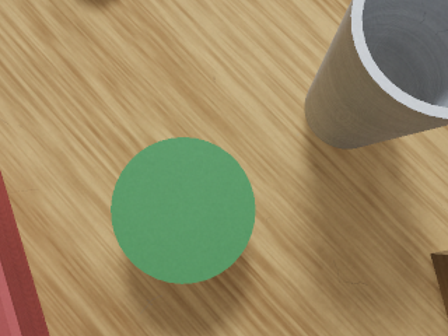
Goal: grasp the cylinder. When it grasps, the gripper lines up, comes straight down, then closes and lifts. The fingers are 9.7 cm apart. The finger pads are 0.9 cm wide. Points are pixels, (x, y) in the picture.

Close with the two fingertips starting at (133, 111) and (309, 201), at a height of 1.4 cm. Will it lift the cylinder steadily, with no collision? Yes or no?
No
